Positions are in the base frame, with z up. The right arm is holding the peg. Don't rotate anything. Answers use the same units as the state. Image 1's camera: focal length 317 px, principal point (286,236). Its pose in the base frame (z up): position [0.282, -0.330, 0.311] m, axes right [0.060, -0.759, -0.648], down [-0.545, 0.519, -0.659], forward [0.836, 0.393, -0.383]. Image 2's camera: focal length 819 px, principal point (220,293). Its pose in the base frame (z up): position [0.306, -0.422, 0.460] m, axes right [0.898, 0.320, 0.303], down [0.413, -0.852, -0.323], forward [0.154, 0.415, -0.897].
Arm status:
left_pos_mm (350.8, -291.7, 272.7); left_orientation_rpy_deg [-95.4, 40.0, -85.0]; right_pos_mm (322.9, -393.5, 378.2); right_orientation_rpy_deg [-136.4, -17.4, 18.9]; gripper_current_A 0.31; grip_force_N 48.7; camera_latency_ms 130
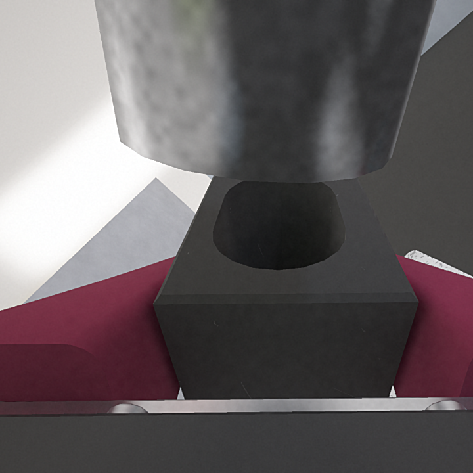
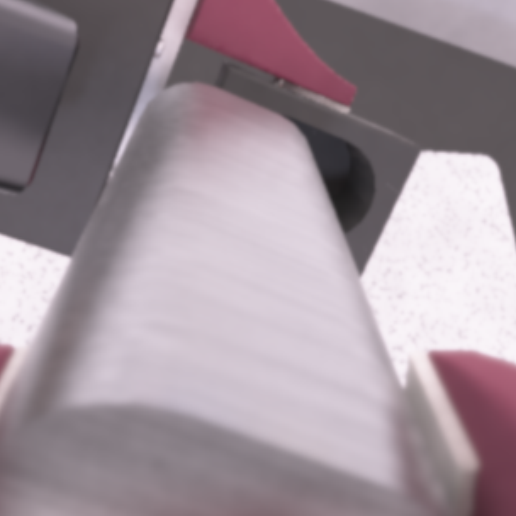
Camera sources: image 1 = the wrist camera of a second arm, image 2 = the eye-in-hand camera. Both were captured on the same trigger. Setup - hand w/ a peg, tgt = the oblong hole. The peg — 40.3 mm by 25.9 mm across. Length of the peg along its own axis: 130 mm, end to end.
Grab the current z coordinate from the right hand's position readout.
378.2
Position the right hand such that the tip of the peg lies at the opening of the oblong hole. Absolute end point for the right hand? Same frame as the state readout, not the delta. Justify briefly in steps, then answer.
Now at (322.9, -393.5, 378.2)
Move by (21.5, 16.1, -18.5)
x: 322.9 + 21.5 = 344.4
y: -393.5 + 16.1 = -377.4
z: 378.2 - 18.5 = 359.7
Answer: (344.4, -377.4, 359.7)
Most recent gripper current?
0.31 A
